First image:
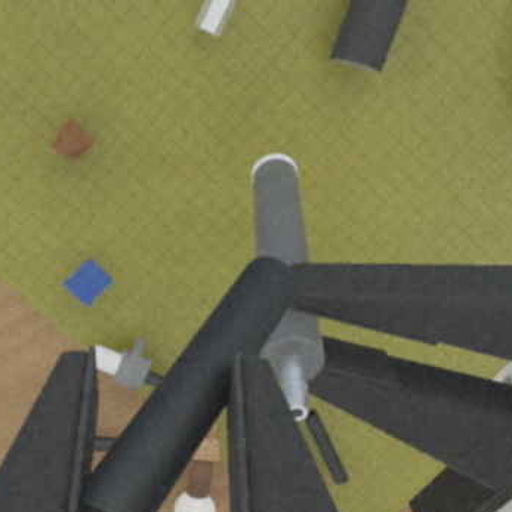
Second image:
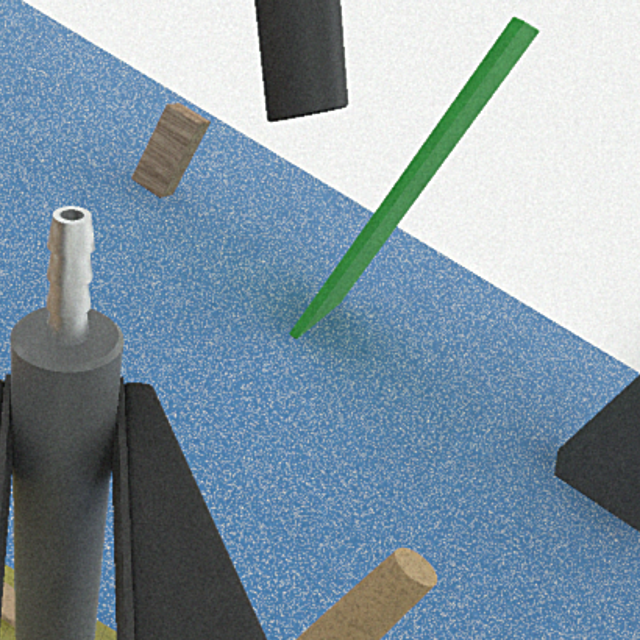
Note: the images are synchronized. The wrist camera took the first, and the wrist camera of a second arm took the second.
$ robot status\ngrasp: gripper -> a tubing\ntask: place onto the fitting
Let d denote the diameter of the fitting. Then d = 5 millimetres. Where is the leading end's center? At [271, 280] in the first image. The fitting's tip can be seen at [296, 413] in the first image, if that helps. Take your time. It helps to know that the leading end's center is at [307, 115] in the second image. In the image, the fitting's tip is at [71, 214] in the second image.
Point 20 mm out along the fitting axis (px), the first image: [304, 497]
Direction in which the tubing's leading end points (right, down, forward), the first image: [0.52, -0.62, 0.59]
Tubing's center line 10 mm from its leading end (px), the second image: [298, 23]
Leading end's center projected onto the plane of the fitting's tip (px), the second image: [299, 148]
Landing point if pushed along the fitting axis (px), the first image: [270, 266]
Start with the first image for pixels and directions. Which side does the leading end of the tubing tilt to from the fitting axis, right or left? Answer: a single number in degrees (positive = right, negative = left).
24
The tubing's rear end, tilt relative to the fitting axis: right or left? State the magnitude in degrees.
24° left
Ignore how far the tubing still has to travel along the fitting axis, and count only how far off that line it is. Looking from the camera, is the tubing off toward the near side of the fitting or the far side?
Near side
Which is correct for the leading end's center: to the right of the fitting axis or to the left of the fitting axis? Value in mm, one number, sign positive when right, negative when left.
-2.3
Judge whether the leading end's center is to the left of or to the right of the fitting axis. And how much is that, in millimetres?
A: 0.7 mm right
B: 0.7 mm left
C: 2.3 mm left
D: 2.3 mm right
C
